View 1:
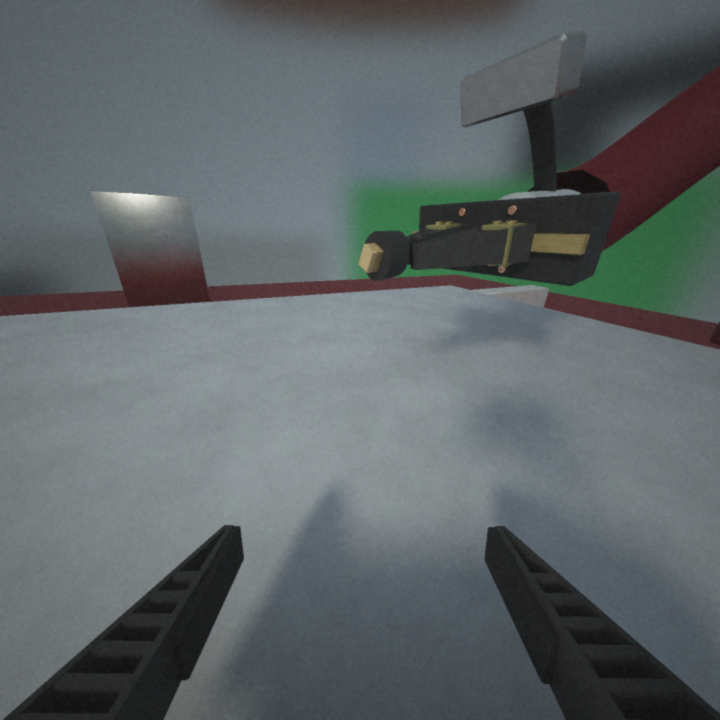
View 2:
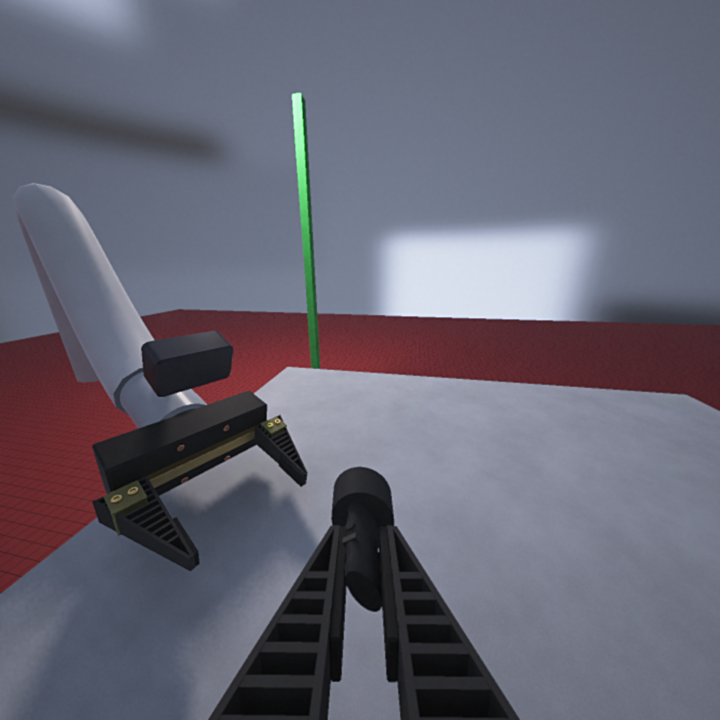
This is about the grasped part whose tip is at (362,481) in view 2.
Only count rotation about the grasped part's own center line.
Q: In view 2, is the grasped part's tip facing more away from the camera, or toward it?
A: away
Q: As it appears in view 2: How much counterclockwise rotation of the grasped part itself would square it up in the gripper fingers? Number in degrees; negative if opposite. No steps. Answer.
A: -28.1
